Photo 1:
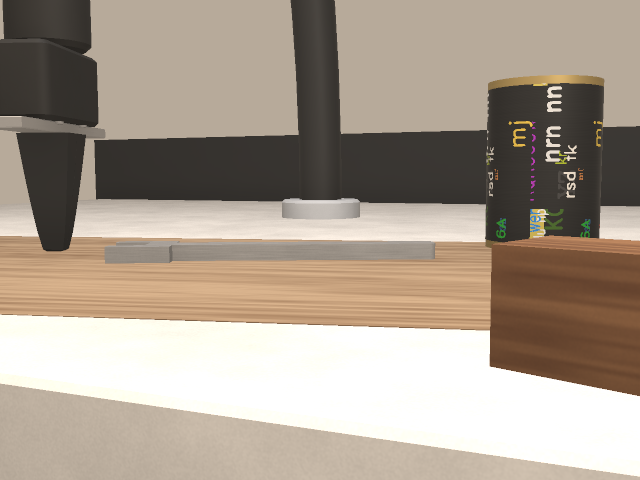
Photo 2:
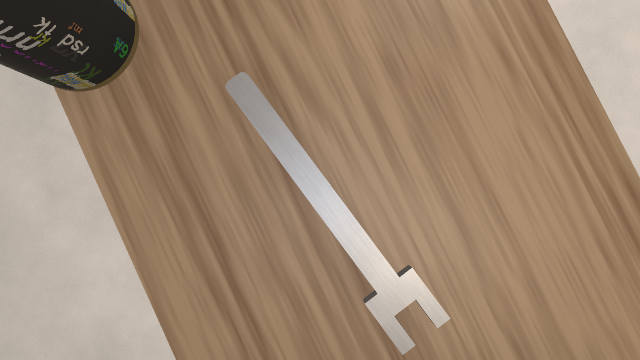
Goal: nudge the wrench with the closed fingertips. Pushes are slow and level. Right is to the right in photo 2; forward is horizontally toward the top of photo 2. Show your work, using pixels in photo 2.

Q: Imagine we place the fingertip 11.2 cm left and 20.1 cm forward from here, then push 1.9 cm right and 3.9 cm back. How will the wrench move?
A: Center of mass: (337, 216)
Path: (258, 59) to (289, 123)
Looking along the push, its line passes 0.1 cm right of the center of mass.
That leaves almost no lever to turn it.
Answer: It slides along with almost no turn.
